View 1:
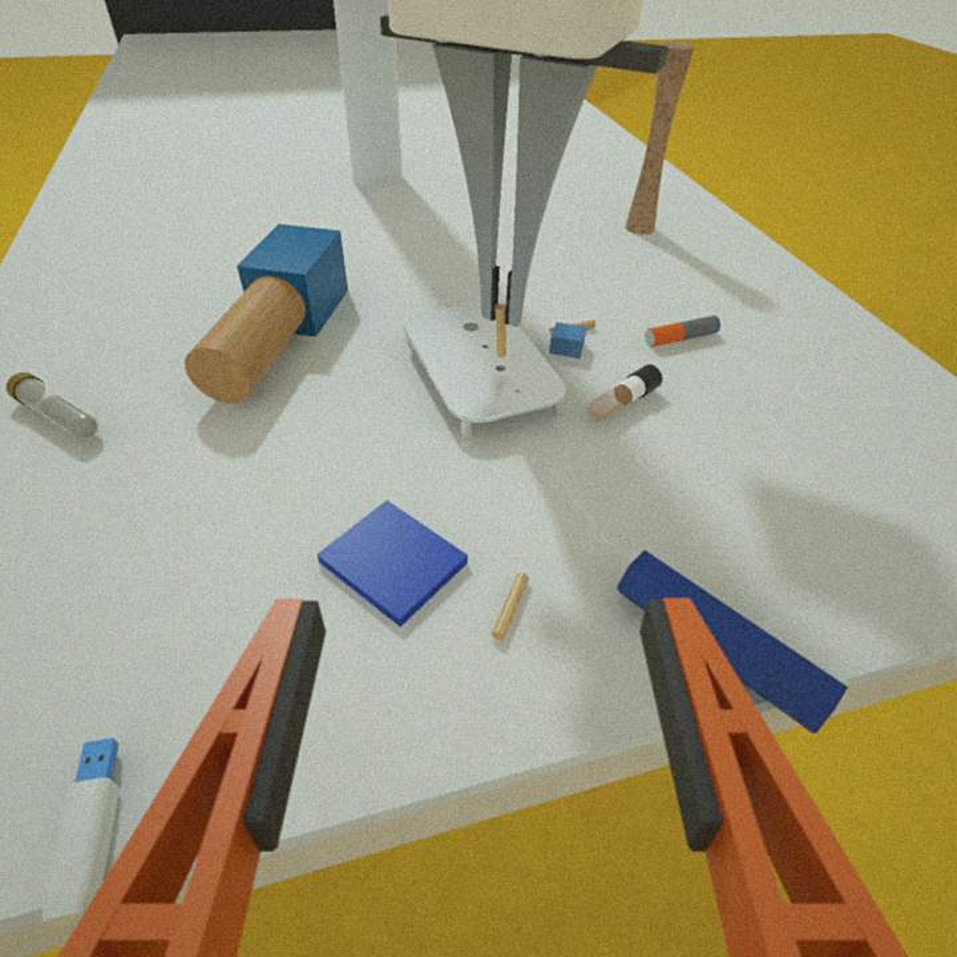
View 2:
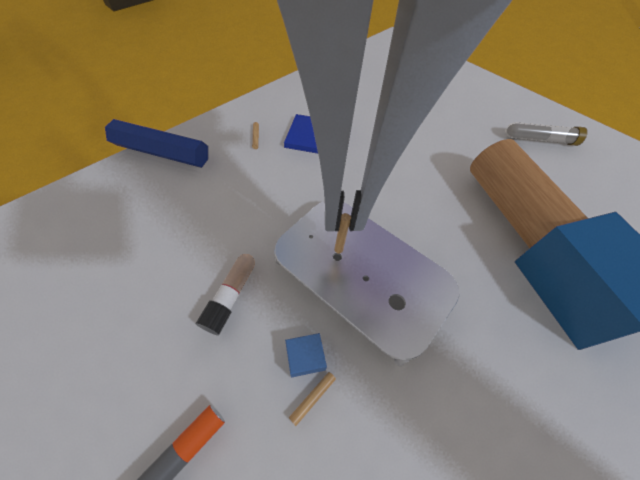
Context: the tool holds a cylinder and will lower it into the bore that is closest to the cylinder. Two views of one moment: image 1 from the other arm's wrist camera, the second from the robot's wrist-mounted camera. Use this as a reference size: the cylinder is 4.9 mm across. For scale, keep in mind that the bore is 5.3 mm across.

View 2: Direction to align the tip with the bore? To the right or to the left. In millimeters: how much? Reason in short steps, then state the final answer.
Tip at (338, 249), bore at (337, 256)
Gap along the axis ≈ 7.8 mm
Pushed straight in, it lands at (337, 256)
Its miss has a component of 0.0 px to the right
Scale that way ≈ 1.78 px/mm
Offset = 0.0 / 1.78 = 0.0 mm
Answer: 0.0 mm
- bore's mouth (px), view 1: (500, 368)
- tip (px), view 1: (501, 354)
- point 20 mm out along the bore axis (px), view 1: (502, 333)
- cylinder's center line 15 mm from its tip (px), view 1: (500, 328)
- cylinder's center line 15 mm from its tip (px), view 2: (342, 232)
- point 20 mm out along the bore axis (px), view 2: (340, 237)
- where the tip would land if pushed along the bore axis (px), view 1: (500, 368)

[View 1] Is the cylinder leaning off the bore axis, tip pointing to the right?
yes
